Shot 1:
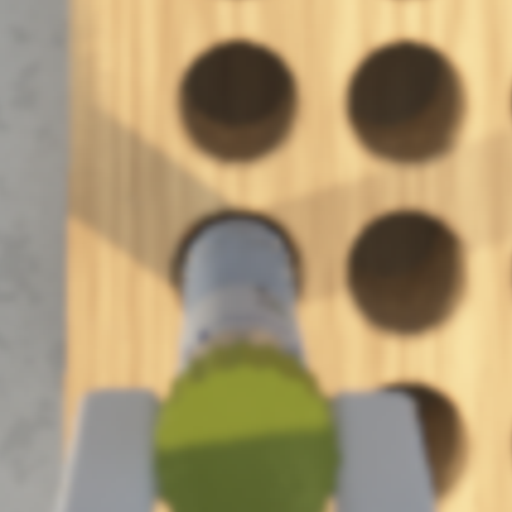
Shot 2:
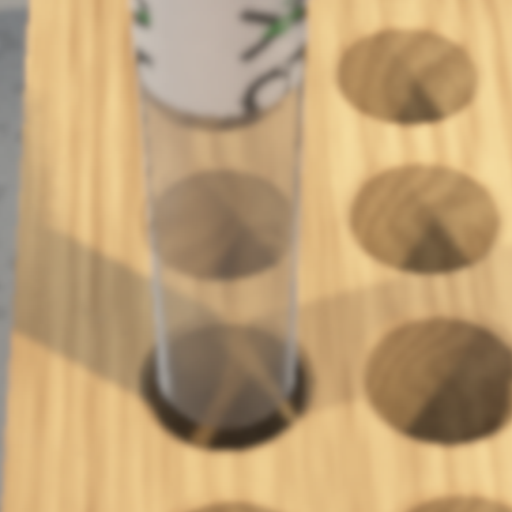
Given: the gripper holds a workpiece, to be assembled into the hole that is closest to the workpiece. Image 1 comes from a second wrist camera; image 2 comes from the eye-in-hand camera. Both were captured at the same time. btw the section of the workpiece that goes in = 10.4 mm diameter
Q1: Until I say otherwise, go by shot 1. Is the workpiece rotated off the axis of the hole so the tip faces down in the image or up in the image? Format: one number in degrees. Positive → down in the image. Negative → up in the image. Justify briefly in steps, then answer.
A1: Tip at (238, 271)
50 mm back along its center line: (244, 403)
If it were straight, that would be at (242, 404)
The difference has a component of 1.0 px up in the image
At about 13.53 px/mm, that's 1.0 / 13.53 = 0.1 mm
Its rear end leans asin(0.1 / 50) = 0° that way
So: 0
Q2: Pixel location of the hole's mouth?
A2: (237, 272)
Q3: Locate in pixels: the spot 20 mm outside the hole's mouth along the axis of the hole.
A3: (239, 317)
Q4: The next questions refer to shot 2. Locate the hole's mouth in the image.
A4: (226, 381)
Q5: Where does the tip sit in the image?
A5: (226, 378)
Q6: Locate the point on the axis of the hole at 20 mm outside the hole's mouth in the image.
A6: (222, 200)
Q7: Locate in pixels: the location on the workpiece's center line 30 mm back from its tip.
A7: (221, 82)
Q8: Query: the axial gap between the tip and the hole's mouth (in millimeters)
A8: 0.2 mm
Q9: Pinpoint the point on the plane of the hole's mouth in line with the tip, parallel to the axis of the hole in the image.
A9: (227, 379)
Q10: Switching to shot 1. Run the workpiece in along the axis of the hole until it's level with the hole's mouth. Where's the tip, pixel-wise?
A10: (238, 270)
